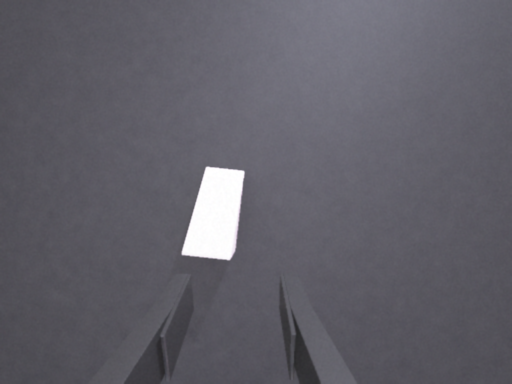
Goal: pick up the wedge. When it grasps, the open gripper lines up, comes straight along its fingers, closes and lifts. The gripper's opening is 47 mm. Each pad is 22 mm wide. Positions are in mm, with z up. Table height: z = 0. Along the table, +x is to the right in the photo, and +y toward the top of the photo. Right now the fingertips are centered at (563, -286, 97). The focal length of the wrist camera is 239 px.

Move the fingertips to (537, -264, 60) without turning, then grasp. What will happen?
The fingers miss it, and close on air.

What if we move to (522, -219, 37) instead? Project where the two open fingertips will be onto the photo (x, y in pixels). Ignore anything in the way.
(163, 184) and (220, 183)

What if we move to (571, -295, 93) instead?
(207, 307) and (292, 306)

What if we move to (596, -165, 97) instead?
(253, 81) and (332, 81)

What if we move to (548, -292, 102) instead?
(159, 307) and (250, 306)

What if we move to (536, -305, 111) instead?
(124, 343) and (224, 342)

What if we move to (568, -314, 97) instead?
(199, 347) and (288, 346)

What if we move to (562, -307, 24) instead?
(212, 291) and (268, 290)

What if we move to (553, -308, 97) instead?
(171, 336) and (259, 335)
